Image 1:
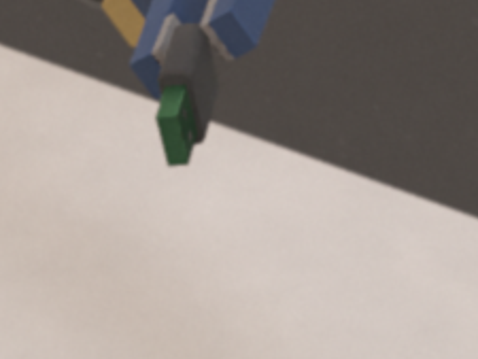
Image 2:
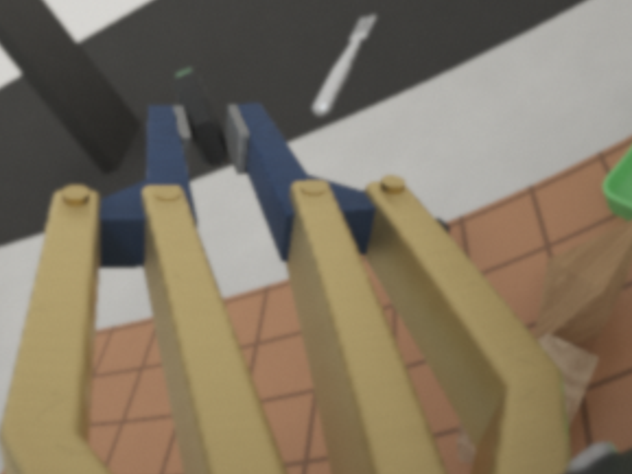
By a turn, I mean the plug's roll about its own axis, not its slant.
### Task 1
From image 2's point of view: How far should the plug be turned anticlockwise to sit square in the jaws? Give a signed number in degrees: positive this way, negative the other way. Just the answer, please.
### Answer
-23
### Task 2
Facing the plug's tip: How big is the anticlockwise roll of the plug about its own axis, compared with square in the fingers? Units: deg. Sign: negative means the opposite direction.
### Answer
-23
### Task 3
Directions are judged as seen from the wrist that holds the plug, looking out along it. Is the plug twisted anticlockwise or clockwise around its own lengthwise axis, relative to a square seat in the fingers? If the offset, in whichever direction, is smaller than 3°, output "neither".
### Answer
anticlockwise
